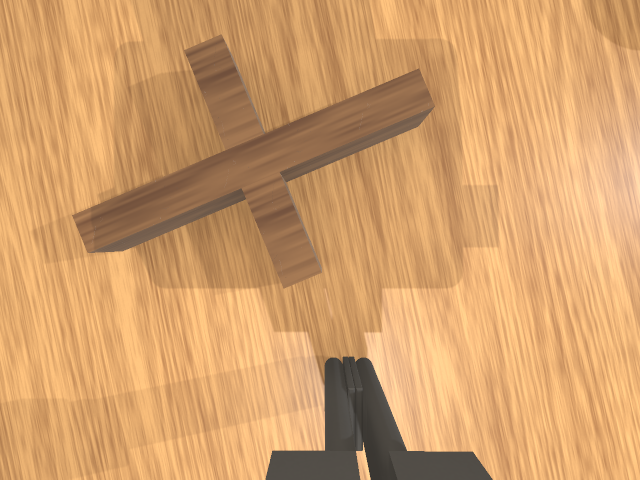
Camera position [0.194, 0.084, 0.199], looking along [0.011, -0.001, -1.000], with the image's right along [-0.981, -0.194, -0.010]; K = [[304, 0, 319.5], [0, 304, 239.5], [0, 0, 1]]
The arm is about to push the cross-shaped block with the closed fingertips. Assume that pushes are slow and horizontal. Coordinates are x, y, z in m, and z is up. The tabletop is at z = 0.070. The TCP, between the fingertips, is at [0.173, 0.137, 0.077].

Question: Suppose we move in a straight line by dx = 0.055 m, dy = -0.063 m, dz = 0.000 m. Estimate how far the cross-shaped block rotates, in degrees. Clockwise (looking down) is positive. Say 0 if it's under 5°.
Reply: 22

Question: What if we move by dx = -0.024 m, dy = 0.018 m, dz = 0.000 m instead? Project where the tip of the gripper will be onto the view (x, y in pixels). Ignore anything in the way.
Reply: [399, 437]
